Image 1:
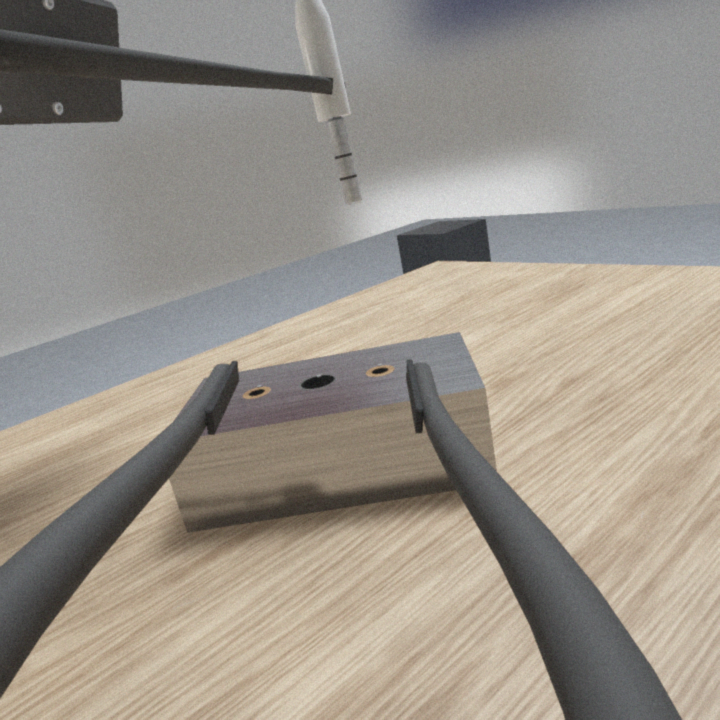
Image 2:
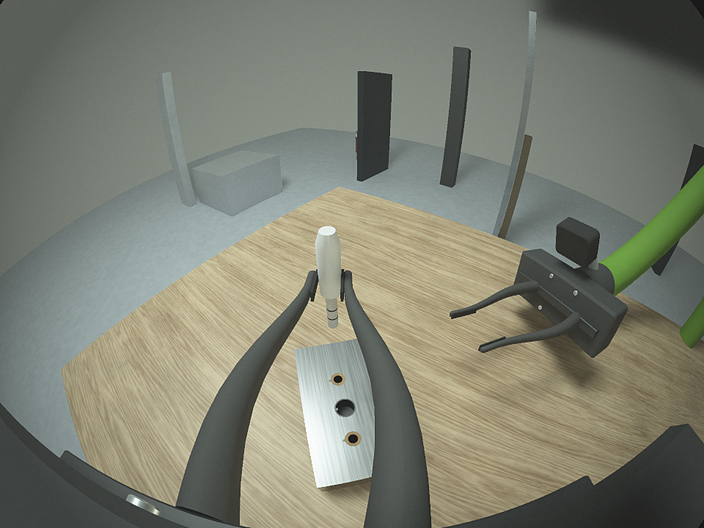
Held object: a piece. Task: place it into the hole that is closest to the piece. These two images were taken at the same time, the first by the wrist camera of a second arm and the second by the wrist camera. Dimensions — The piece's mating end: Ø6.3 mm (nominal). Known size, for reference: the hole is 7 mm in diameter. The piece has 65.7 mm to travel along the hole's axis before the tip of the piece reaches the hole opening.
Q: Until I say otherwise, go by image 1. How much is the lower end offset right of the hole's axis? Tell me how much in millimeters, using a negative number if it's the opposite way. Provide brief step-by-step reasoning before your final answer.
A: Lower end at (354, 203), hole at (380, 370)
Gap along the axis ≈ 65.7 mm
Pushed straight in, it lands at (386, 369)
Its miss has a component of 6.5 px right
Scale that way ≈ 2.5 px/mm
Offset = 6.5 / 2.5 = 2.6 mm
Final answer: 2.6
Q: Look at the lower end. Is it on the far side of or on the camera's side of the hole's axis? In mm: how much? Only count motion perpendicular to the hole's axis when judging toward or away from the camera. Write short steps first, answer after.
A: Image 1: lower end at (354, 203), hole at (380, 370)
Image 2: lower end at (333, 325), hole at (338, 379)
Let g be the gap along the axis, d the offset away from image 1's camera, and s the offset to the right in image 1
s ≈ 2.6 mm
In image 1 it looks 61.6 mm out along the axis: 0.94 g + 0.35 d = 61.6
In image 2 it looks -0.8 mm across the axis (right is positive): -0.98 d - 0.19 s = -0.8
Solving: g = 65.4 mm, d = 0.3 mm
Final answer: 0.3 mm to the far side
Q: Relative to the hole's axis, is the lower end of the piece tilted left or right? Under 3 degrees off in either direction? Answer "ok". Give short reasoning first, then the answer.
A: Lower end at (354, 203)
50 mm back along its center line: (320, 56)
If it were straight, that would be at (325, 54)
The difference has a component of 5.1 px left
At about 2.96 px/mm, that's 5.1 / 2.96 = 1.7 mm
Its top leans asin(1.7 / 50) = 2° that way, so its lower end points right
Final answer: ok
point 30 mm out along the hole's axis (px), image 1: (365, 299)
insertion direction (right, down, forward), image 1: [0.19, 0.93, 0.33]
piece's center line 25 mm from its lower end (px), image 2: (331, 297)
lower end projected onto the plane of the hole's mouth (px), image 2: (336, 376)
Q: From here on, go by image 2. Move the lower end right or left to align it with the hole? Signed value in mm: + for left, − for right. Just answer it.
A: -0.8
